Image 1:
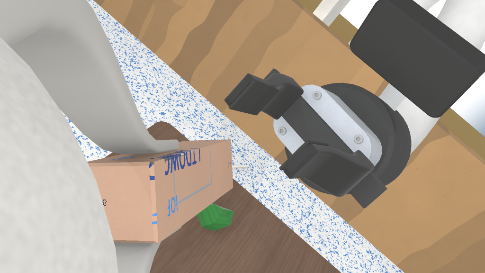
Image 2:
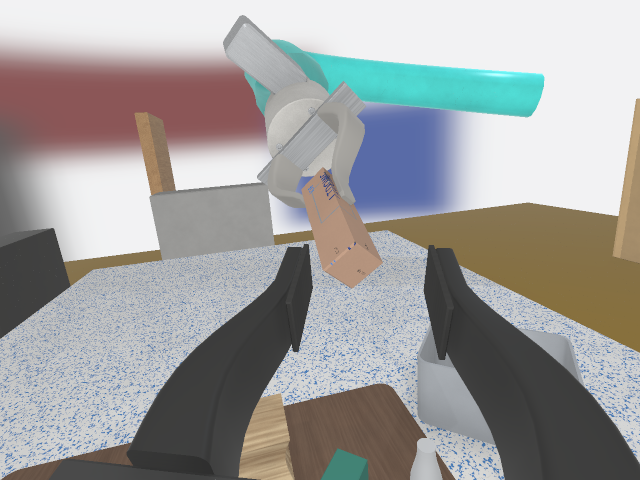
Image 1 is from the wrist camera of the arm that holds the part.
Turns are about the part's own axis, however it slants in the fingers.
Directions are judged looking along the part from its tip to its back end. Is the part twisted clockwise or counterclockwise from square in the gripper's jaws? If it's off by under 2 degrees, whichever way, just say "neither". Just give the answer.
neither
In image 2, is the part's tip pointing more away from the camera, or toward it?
toward
